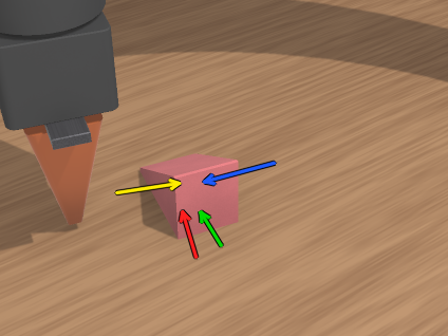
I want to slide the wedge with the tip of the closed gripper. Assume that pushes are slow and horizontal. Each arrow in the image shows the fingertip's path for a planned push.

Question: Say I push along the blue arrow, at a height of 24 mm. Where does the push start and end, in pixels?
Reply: From (274, 163) to (204, 181)

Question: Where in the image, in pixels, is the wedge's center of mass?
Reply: (192, 185)

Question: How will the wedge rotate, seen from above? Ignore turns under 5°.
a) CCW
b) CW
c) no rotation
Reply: b
